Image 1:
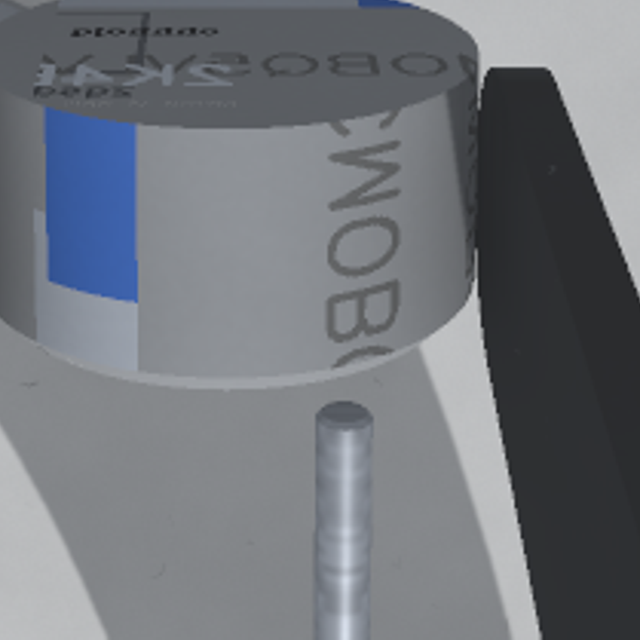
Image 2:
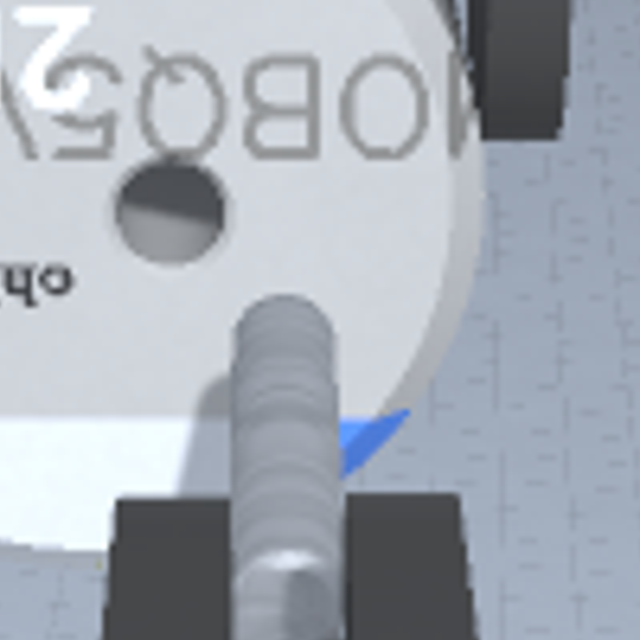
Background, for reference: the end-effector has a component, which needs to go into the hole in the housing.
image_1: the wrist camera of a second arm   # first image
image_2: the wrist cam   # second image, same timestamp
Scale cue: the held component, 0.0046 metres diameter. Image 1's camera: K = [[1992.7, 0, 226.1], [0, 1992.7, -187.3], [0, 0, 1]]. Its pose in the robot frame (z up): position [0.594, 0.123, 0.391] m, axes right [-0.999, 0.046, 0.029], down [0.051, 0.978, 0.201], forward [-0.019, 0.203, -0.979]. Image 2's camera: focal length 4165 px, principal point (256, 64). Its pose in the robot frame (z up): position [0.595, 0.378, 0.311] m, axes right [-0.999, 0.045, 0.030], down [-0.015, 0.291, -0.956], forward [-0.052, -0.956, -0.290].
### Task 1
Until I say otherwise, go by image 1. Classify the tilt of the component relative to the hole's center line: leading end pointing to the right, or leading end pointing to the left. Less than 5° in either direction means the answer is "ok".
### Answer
ok
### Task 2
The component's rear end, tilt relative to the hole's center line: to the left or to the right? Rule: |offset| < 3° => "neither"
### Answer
neither
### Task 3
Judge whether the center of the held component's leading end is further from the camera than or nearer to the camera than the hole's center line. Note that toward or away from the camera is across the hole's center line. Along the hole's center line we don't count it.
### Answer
further
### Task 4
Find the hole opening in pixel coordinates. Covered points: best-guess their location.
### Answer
(279, 283)
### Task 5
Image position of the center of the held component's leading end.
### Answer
(344, 411)
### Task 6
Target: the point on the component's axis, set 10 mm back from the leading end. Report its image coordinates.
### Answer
(343, 526)
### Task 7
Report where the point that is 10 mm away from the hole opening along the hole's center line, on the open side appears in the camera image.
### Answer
(278, 402)
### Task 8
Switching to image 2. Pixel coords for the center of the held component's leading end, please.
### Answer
(283, 339)
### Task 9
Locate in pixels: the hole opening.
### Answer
(170, 216)
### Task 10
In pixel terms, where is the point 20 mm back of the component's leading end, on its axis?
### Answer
(286, 504)
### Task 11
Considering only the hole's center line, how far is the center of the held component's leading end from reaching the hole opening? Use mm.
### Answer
11.8 mm
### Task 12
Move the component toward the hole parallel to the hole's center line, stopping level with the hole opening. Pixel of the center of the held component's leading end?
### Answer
(282, 257)
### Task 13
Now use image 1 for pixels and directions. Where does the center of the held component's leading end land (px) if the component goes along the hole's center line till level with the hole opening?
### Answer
(345, 273)
